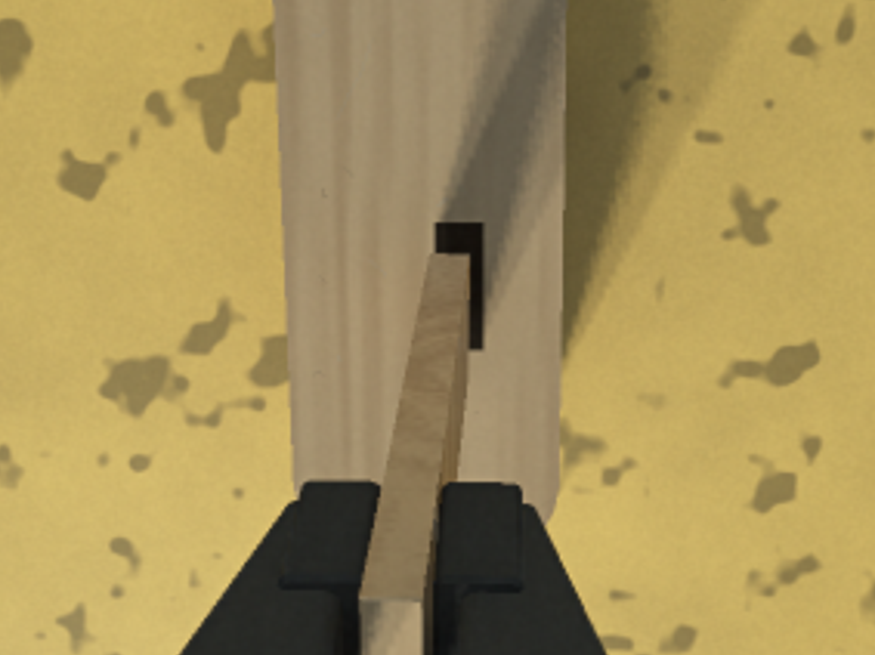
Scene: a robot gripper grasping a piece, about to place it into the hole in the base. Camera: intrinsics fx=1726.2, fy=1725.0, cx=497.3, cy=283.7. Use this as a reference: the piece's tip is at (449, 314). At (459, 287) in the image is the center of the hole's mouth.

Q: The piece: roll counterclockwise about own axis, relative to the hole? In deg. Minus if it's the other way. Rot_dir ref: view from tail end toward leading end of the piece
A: 0
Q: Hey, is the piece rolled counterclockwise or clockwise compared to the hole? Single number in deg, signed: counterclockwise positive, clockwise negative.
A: 0
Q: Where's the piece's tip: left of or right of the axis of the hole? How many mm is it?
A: 0.9 mm left
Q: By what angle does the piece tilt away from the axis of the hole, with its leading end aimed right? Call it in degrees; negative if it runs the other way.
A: 1
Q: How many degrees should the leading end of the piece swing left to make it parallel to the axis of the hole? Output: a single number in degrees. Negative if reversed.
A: 1
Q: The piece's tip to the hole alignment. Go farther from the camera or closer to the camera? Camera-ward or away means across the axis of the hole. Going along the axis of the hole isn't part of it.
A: closer
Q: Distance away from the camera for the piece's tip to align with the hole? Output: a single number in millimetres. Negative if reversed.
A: -3.1
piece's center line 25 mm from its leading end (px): (437, 391)
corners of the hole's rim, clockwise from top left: (434, 221), (484, 222), (484, 351), (435, 350)
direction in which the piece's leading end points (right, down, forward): [0.03, -0.33, 0.94]
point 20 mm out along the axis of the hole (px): (453, 346)
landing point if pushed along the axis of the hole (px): (450, 309)
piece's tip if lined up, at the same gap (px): (458, 291)
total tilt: 1°
